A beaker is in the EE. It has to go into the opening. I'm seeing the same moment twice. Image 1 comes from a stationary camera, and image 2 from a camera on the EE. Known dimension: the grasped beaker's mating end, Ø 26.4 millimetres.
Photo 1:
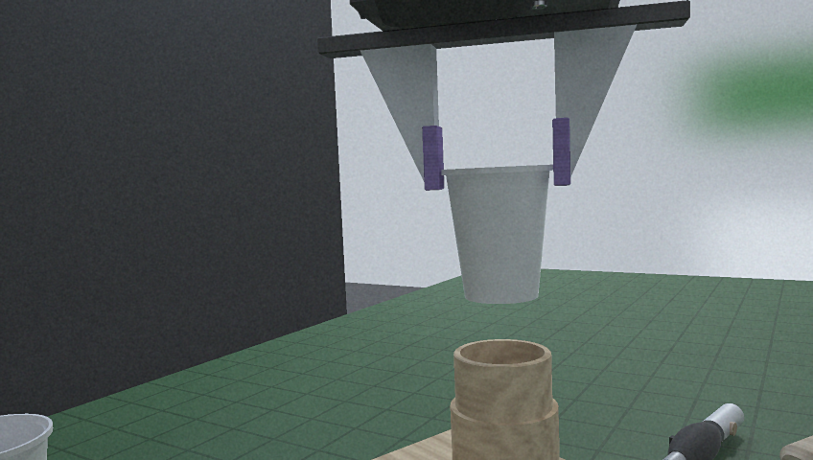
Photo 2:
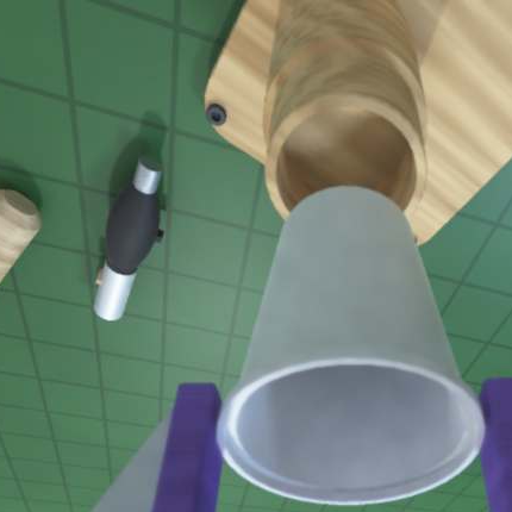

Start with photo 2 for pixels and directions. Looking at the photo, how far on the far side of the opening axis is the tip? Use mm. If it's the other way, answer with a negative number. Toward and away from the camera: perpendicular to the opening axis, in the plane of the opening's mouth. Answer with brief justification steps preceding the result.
Photo 2: tip at (347, 247), opening at (346, 180)
Photo 1: tip at (501, 296), opening at (501, 351)
Let g be the gap along the axis, d the offset away from photo 2's camera, and s the offset to the right in photo 2
s ≈ -0.2 mm
In photo 2 it looks 12.1 mm out along the axis: 0.52 g + 0.85 d = 12.1
In photo 1 it looks 19.8 mm out along the axis: 0.96 g + 0.28 d + 0.03 s = 19.8
Solving: g = 20.1 mm, d = 2.0 mm
=> 2.0

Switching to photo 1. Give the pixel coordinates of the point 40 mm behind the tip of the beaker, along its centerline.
(497, 186)

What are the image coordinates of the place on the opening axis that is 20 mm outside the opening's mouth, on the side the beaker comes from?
(500, 297)

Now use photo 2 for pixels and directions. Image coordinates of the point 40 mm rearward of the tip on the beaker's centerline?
(350, 408)

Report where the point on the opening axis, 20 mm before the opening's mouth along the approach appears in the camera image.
(347, 238)

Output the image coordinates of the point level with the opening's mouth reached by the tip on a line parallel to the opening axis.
(345, 189)

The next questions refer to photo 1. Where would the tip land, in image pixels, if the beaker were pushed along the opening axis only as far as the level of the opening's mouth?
(502, 350)

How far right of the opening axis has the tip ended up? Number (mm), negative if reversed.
0.4

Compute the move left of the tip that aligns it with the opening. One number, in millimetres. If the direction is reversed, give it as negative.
0.4
